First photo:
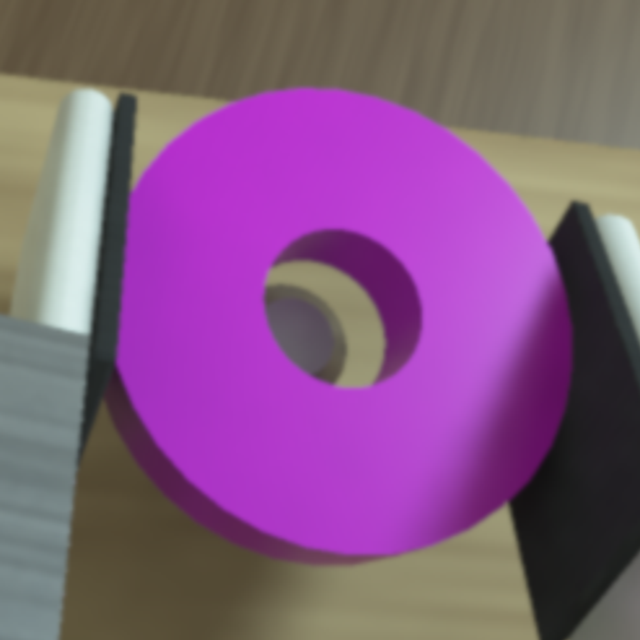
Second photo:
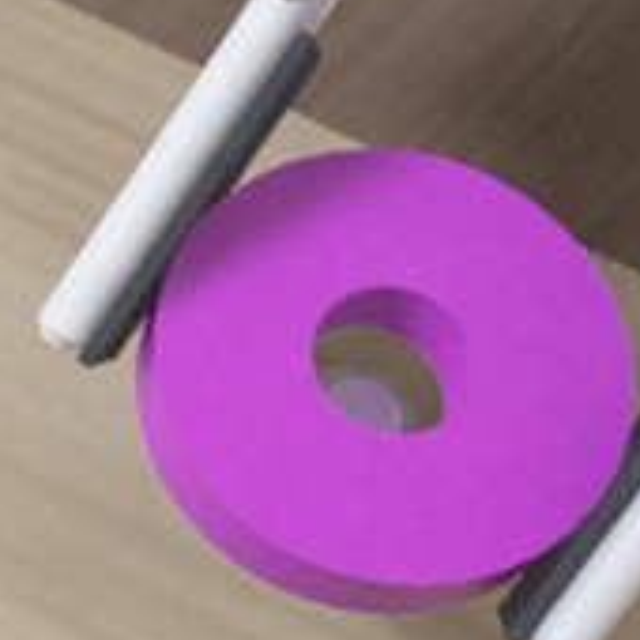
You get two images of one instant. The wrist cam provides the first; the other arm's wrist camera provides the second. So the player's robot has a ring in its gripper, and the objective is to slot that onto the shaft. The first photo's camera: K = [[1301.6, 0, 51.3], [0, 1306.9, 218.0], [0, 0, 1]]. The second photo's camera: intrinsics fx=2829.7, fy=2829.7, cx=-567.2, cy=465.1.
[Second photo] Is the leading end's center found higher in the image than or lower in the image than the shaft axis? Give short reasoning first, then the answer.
Leading end at [364, 397], shaft at [359, 416]
Gap along the axis ≈ 2.9 mm
Pushed straight on, it lands at [355, 409]
Its miss has a component of 7.5 px toward the top of the picture
Scale that way ≈ 10.3 px/mm
Offset = 7.5 / 10.3 = 0.7 mm
Final answer: Higher
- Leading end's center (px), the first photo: [310, 334]
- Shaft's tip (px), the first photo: [294, 337]
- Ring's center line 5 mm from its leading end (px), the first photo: [328, 319]
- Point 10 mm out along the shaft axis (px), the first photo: [330, 305]
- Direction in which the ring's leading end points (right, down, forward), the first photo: [-0.14, 0.35, 0.93]
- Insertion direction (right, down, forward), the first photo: [-0.14, 0.35, 0.93]
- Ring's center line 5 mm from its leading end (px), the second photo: [380, 376]
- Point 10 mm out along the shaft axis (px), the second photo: [391, 375]
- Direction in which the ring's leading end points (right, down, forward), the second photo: [0.03, 0.35, 0.94]
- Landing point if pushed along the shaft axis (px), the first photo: [300, 342]
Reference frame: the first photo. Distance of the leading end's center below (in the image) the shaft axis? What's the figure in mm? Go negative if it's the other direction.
0.5
